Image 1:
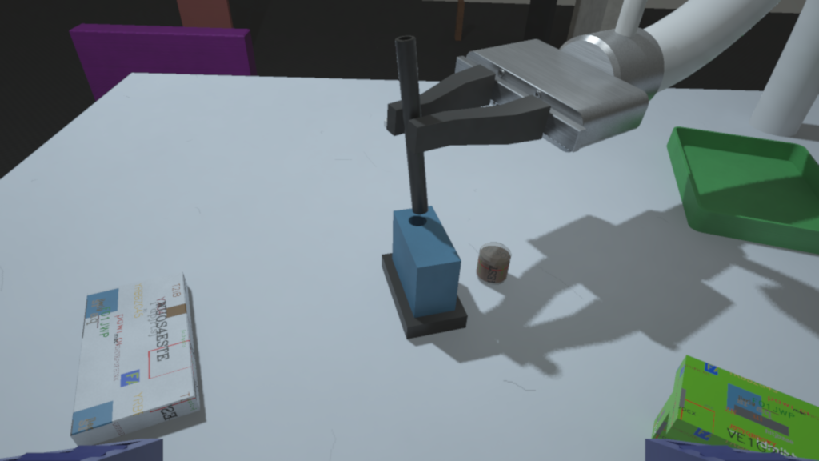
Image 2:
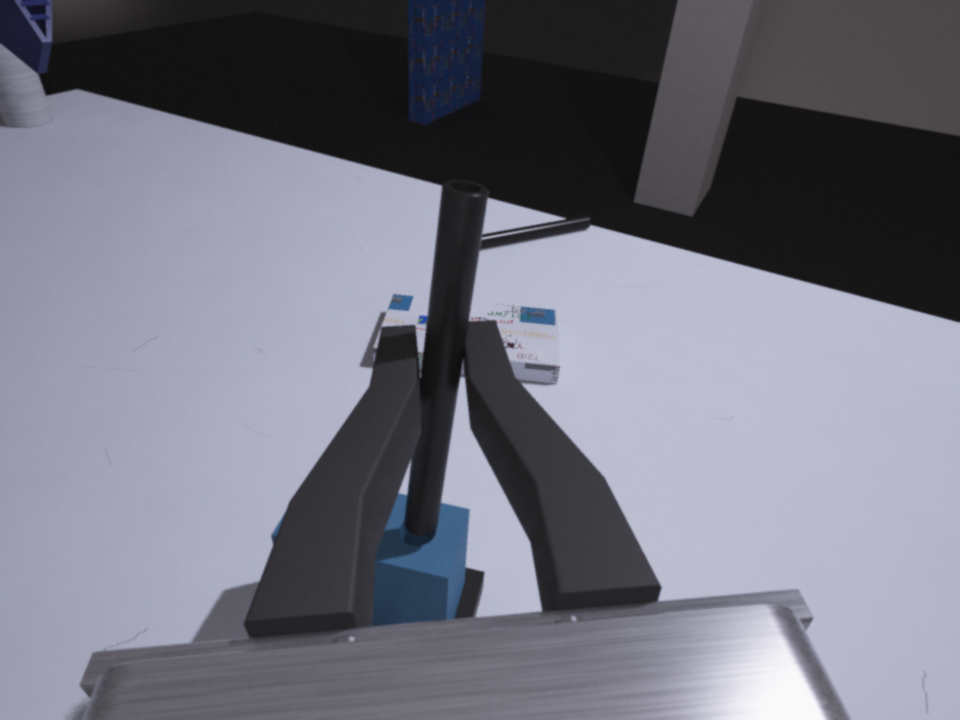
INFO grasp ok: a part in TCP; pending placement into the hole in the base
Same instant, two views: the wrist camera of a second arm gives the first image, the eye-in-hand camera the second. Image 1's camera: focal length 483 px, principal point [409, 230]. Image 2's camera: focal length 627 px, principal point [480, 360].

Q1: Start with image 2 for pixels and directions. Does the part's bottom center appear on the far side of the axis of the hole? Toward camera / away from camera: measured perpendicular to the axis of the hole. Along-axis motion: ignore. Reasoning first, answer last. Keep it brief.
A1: Image 2: bottom at [420, 522], hole at [417, 530]
Image 1: bottom at [420, 210], hole at [417, 220]
Let g be the gap along the axis, d the offset away from image 2's camera, and s the offset to the right in image 2
s ≈ 1.1 mm
In image 2 it looks 2.1 mm out along the axis: 0.61 g + 0.79 d = 2.1
In image 1 it looks 7.0 mm out along the axis: 0.8 g - 0.35 d + 0.48 s = 7.0
Solving: g = 6.9 mm, d = -2.7 mm
Final answer: no
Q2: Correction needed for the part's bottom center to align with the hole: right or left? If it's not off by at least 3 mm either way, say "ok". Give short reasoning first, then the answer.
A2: Bottom at [420, 522], hole at [417, 530]
Gap along the axis ≈ 6.9 mm
Pushed straight in, it lands at [420, 536]
Its miss has a component of 3.5 px right
Scale that way ≈ 3.13 px/mm
Offset = 3.5 / 3.13 = 1.1 mm
Final answer: ok
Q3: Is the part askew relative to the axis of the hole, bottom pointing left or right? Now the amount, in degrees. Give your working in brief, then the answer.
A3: Bottom at [420, 522]
50 mm back along its center line: [438, 393]
If it were straight, that would be at [421, 402]
The difference has a component of 17.3 px right
At about 3.74 px/mm, that's 17.3 / 3.74 = 4.6 mm
Its rear end leans asin(4.6 / 50) = 5° that way, so its bottom points left
Final answer: left, 5°
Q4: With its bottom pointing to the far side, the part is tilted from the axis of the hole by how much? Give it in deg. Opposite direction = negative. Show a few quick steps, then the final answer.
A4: Bottom at [420, 522]
50 mm back along its center line: [438, 393]
If it were straight, that would be at [421, 402]
The difference has a component of 10.4 px to the far side
At about 2.45 px/mm, that's 10.4 / 2.45 = 4.2 mm
Its rear end leans asin(4.2 / 50) = 5° that way, so its bottom points to the near side
Final answer: -5
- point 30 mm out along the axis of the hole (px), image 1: [419, 181]
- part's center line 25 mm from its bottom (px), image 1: [417, 176]
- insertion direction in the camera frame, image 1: [-0.04, 0.79, 0.61]
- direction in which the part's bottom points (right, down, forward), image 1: [0.09, 0.81, 0.59]
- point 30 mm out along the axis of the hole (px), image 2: [417, 465]
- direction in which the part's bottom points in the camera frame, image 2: [-0.14, 0.84, 0.52]
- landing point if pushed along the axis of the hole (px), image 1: [419, 218]
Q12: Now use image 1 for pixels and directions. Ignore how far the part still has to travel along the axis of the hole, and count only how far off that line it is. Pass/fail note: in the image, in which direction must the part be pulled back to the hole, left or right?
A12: Left
